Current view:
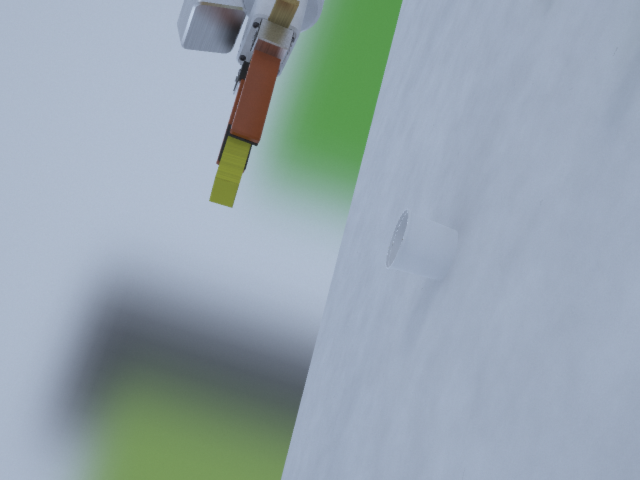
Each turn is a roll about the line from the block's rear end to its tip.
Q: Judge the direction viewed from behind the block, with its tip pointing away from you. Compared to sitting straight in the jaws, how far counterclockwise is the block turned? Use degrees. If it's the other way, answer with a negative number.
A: -6

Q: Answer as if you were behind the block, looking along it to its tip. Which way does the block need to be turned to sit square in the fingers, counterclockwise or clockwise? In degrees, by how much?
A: 6 degrees counterclockwise

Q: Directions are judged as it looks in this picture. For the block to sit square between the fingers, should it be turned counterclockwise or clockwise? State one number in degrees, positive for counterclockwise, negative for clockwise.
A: -6

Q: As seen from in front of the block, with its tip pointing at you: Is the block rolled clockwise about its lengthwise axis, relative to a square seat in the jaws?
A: no
